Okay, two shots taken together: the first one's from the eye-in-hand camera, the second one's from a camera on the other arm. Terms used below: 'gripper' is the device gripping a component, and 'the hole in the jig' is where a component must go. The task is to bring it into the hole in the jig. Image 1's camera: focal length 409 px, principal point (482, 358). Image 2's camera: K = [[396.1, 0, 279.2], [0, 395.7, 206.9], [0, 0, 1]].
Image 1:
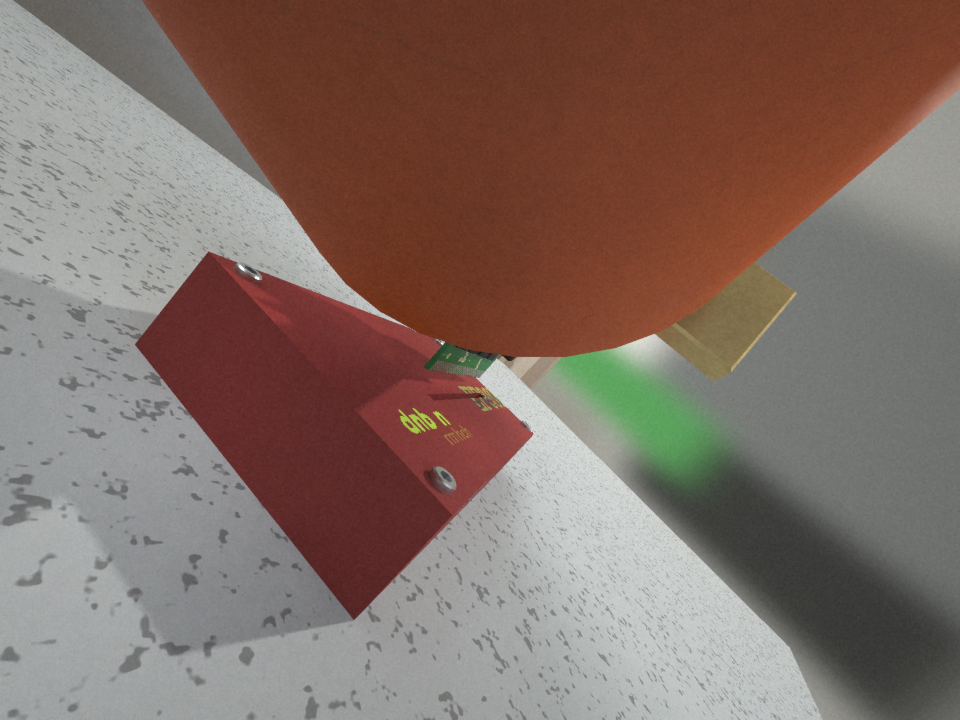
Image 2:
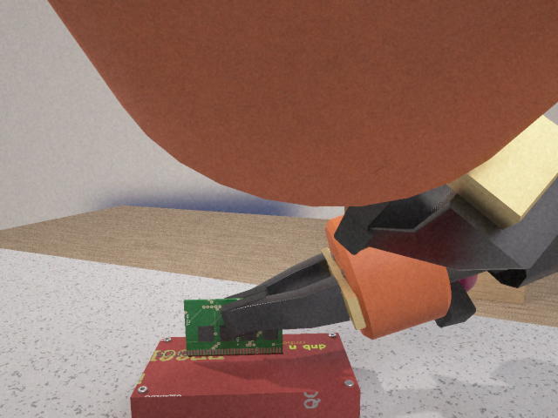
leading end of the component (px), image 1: (457, 373)
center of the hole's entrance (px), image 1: (461, 395)
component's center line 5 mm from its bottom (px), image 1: (466, 363)
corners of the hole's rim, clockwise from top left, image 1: (427, 393), (480, 393), (484, 397), (433, 400)
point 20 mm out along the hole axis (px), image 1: (499, 354)
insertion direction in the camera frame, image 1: [-0.67, 0.74, 0.09]
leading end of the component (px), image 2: (235, 353)
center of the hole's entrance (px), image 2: (236, 354)
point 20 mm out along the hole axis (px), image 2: (235, 327)
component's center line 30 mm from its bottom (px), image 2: (233, 311)
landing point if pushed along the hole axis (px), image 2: (235, 360)
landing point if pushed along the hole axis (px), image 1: (448, 382)

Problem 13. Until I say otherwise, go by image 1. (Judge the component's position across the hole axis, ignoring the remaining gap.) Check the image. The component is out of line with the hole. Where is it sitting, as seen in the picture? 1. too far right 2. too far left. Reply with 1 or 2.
2

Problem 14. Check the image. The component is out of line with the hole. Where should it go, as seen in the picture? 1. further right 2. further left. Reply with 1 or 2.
1

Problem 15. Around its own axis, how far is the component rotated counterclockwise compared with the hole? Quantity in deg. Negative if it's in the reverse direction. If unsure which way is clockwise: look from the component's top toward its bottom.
0

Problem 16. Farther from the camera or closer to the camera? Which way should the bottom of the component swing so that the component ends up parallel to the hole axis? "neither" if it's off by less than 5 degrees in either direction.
neither

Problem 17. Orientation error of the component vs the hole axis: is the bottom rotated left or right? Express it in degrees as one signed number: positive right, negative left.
0

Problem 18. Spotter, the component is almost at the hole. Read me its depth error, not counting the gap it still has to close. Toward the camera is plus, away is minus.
-2 mm
